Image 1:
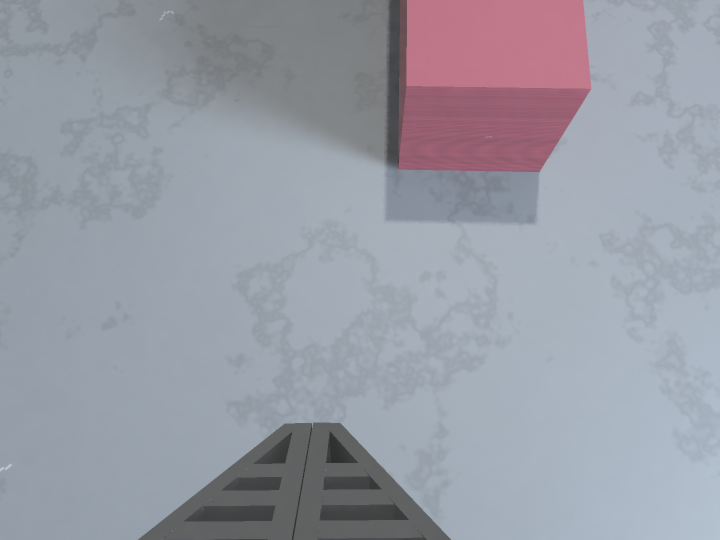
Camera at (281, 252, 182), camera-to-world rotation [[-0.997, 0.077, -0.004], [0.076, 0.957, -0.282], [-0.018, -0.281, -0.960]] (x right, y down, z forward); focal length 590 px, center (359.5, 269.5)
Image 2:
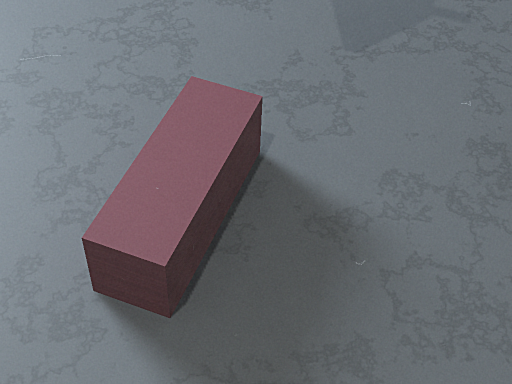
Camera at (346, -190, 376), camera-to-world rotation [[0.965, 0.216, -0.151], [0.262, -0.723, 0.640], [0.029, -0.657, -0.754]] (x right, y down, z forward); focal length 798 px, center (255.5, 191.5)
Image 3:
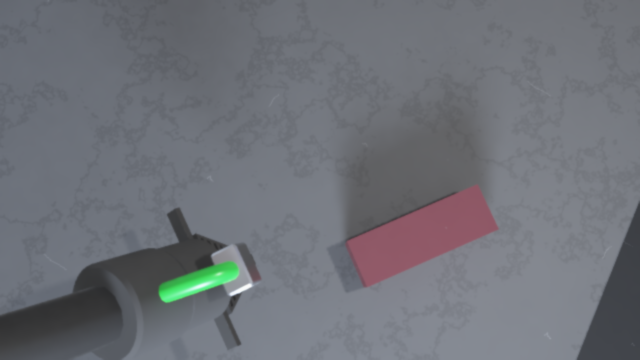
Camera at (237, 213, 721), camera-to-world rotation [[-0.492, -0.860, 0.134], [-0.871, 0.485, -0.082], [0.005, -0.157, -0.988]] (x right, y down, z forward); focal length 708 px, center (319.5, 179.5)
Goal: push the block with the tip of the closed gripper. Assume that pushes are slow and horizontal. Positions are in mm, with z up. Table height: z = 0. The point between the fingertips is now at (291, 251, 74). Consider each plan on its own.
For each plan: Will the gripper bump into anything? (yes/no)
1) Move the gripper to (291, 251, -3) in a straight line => yes
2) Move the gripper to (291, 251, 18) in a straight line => no
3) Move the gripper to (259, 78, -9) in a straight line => yes
